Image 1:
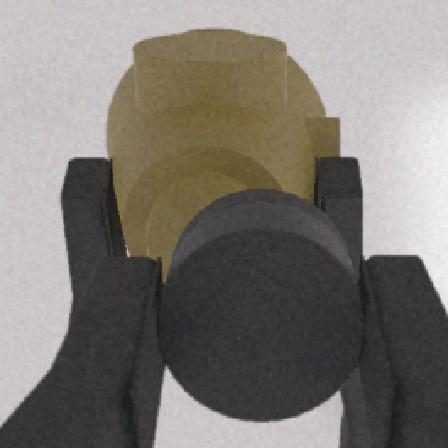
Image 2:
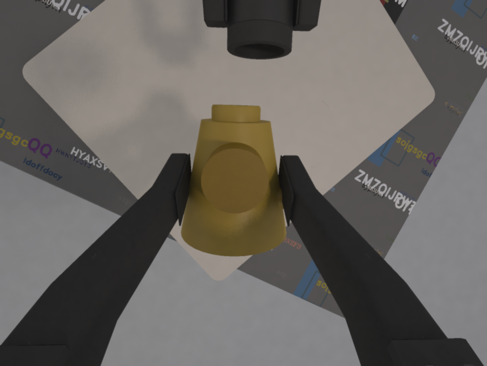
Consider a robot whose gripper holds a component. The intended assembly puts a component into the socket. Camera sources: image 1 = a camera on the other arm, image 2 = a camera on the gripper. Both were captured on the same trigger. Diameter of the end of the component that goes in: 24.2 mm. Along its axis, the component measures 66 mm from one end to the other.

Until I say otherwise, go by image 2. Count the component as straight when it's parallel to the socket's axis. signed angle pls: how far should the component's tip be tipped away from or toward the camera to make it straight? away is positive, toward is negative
+5.4°
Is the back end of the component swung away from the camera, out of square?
Yes
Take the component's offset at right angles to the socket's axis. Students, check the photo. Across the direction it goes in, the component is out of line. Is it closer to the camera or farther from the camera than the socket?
Closer
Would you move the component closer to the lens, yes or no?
No
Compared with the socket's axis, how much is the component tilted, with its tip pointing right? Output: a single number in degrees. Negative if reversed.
0.3
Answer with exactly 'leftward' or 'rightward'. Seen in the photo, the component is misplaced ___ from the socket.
leftward
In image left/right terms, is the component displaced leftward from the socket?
Yes
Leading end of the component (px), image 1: (206, 243)
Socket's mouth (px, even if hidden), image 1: (261, 277)
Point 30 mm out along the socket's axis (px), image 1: (260, 228)
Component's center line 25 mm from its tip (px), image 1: (211, 199)
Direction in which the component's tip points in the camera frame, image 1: [0.04, 0.50, -0.86]
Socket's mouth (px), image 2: (259, 51)
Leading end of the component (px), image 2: (236, 105)
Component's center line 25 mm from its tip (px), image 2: (235, 155)
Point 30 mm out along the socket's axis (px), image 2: (257, 115)
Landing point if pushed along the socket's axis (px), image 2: (237, 49)
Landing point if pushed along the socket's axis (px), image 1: (199, 286)
